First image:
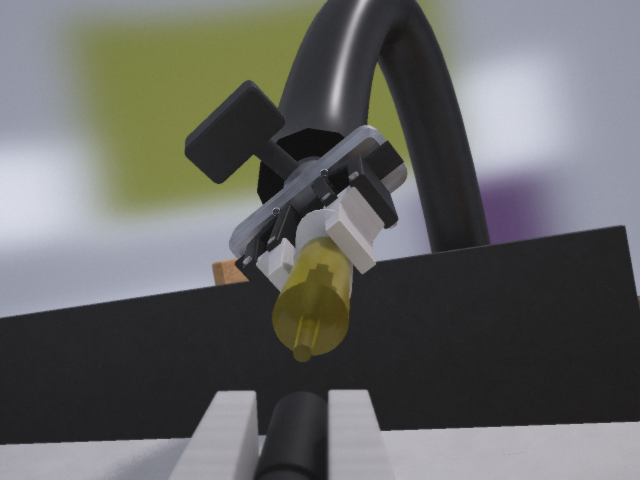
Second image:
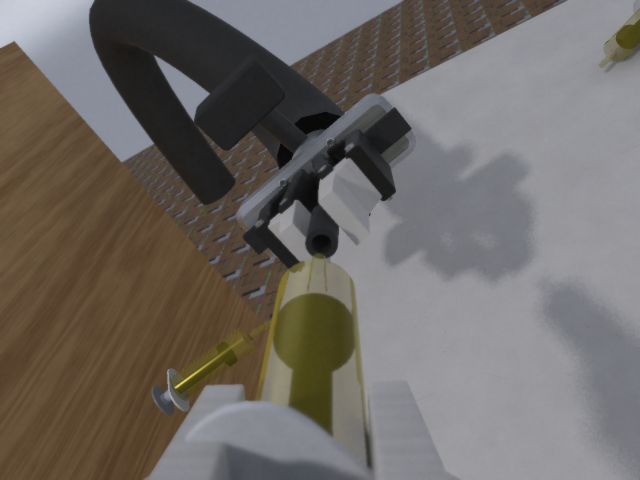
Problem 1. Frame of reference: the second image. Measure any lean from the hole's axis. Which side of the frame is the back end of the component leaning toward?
Right

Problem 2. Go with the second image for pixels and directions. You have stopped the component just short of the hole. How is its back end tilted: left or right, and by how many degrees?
Right, 2.1°

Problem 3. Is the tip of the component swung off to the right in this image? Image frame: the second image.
No.

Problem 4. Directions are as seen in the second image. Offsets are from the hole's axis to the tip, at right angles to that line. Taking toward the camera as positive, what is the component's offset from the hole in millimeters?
4.1 mm

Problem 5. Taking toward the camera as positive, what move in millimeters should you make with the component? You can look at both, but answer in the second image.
-4.1 mm
